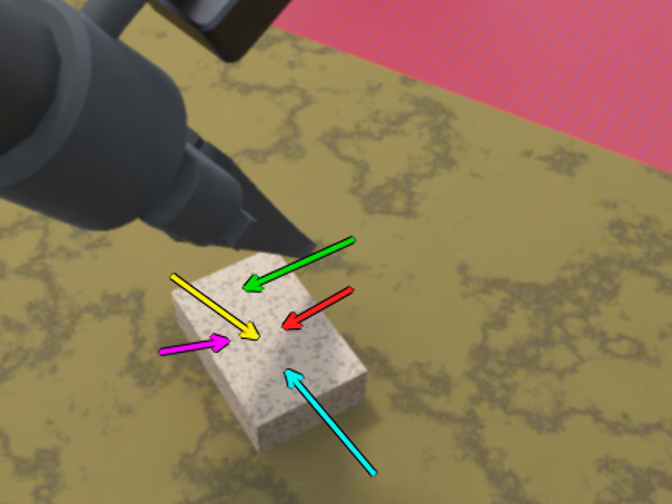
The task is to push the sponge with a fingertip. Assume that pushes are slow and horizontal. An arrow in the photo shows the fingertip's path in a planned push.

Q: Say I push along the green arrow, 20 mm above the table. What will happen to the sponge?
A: It slides, and turns counterclockwise by about 30° (seen from above).
